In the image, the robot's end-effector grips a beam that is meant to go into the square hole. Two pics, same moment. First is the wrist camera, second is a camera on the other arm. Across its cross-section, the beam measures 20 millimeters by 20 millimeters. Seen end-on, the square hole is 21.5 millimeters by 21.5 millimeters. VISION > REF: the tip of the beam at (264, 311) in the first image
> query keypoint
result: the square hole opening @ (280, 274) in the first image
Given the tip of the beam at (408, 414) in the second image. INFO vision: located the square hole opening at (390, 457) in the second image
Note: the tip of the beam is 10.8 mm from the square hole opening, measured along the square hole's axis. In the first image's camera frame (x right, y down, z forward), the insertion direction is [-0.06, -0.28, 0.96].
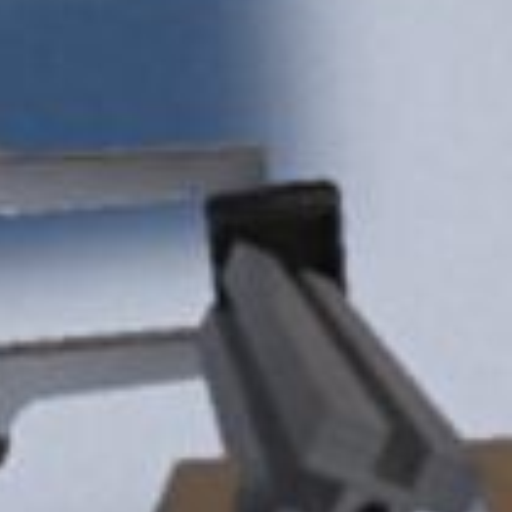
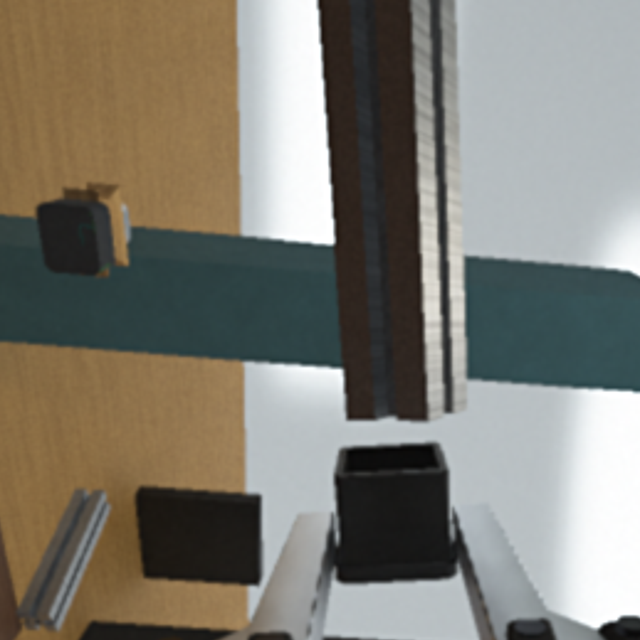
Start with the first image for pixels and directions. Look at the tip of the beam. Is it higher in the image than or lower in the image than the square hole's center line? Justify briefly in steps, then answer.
Leading end at (264, 311), square hole at (280, 274)
Gap along the axis ≈ 10.8 mm
Pushed straight in, it lands at (263, 297)
Its miss has a component of 23.5 px down in the image
Scale that way ≈ 5.05 px/mm
Offset = 23.5 / 5.05 = 4.7 mm
So: Lower
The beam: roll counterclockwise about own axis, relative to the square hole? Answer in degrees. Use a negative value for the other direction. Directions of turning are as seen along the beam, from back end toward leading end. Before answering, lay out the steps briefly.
Across its leading end, its midline runs from (242, 358) to (286, 262)
Matched to the square hole, that would run from (269, 362) to (259, 258)
So it's rolled about 30° clockwise
So: -30
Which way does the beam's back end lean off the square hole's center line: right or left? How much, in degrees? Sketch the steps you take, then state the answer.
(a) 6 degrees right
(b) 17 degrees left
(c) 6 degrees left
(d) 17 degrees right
Leading end at (264, 311)
50 mm back along its center line: (303, 384)
If it were straight, that would be at (271, 389)
The difference has a component of 32.0 px right
At about 6.67 px/mm, that's 32.0 / 6.67 = 4.8 mm
Its back end leans asin(4.8 / 50) = 6° that way, so its leading end points left
So: a
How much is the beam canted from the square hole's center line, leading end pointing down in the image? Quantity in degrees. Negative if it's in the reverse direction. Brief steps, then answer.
Leading end at (264, 311)
50 mm back along its center line: (303, 384)
If it were straight, that would be at (271, 389)
The difference has a component of 3.5 px up in the image
At about 6.38 px/mm, that's 3.5 / 6.38 = 0.5 mm
Its back end leans asin(0.5 / 50) = 1° that way, so its leading end points down in the image
So: 1
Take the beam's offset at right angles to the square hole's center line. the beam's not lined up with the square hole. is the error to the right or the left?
to the left
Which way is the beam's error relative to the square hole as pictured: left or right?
Left
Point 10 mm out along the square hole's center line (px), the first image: (282, 285)
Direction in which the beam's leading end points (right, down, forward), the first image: [-0.16, -0.27, 0.95]
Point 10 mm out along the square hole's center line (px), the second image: (388, 415)
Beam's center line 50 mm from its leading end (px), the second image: (396, 172)
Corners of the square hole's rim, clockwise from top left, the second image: (346, 448), (433, 443), (440, 468), (342, 473)
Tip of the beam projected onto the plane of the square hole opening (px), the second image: (409, 461)
